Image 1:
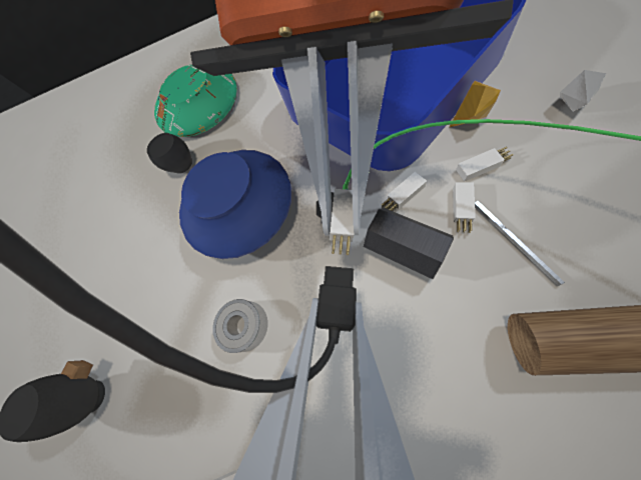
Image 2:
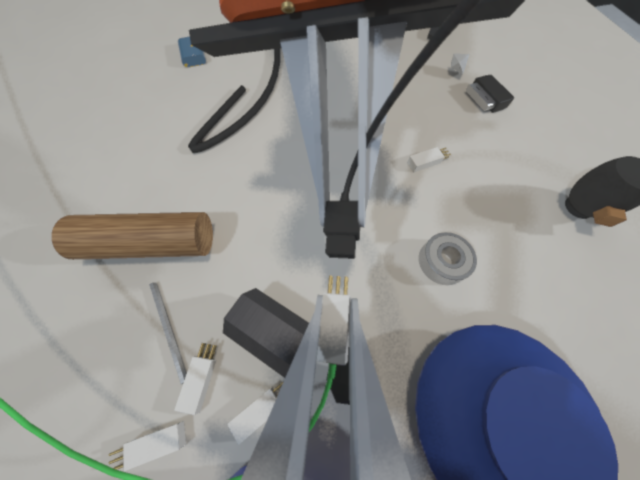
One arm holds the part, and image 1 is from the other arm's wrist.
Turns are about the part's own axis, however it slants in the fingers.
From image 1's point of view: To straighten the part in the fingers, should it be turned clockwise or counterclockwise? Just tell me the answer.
counterclockwise
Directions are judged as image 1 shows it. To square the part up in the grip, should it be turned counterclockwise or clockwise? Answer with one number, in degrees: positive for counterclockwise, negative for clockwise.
11
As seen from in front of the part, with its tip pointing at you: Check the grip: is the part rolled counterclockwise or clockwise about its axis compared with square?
clockwise
